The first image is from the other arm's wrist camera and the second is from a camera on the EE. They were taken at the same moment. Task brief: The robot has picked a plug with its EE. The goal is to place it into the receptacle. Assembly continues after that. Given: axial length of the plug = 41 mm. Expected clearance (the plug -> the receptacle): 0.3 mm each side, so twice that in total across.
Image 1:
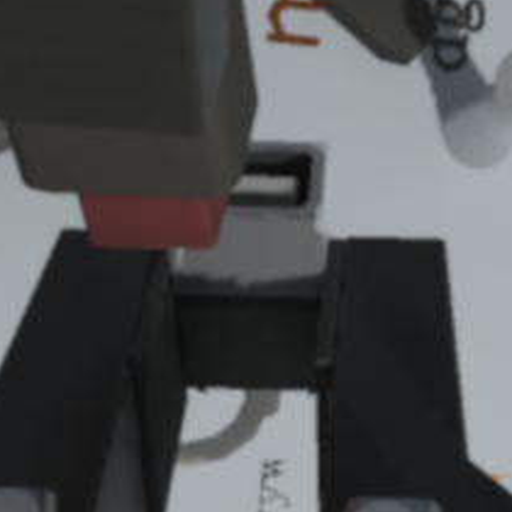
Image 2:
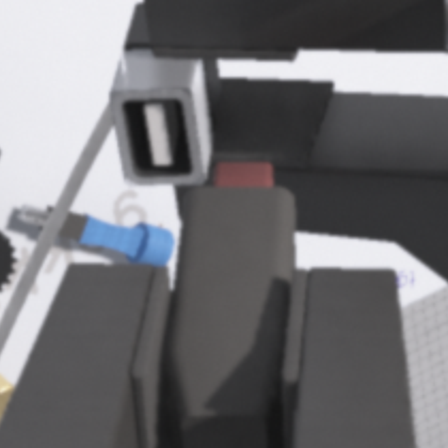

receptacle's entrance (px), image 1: (247, 177)
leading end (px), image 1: (159, 220)
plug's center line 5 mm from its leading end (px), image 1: (149, 174)
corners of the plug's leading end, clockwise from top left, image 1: (105, 189), (230, 193), (216, 252), (87, 248)
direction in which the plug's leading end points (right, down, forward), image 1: [0.05, 0.70, 0.71]
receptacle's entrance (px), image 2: (157, 138)
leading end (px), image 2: (245, 196)
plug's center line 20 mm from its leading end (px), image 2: (236, 311)
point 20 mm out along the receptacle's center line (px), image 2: (134, 238)
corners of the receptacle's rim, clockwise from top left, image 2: (119, 99), (182, 96), (194, 175), (133, 178)
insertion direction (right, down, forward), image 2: [0.00, -0.58, 0.81]
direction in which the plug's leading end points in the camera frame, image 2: [-0.02, -0.63, 0.77]
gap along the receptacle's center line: 4 mm
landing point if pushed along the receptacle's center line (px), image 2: (248, 175)
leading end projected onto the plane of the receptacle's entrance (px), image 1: (164, 260)
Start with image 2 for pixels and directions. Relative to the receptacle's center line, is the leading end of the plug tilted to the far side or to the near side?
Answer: near side
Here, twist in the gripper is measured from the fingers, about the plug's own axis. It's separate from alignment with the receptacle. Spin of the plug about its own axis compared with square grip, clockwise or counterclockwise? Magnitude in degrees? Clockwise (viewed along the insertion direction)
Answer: 0.1° clockwise
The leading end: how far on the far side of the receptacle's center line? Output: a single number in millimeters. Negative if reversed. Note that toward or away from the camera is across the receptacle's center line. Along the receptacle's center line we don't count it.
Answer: 3
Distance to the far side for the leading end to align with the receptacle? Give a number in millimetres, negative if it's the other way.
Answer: -3
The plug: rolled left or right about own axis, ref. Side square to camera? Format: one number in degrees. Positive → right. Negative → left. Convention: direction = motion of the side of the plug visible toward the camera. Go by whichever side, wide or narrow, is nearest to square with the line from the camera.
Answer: -5.8
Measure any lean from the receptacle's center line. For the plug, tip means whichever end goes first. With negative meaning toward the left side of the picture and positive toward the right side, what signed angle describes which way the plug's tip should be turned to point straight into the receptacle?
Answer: +2.3°
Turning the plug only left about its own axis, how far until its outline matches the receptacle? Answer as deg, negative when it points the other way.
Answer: 3.8
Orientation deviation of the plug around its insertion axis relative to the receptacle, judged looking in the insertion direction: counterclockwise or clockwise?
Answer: clockwise
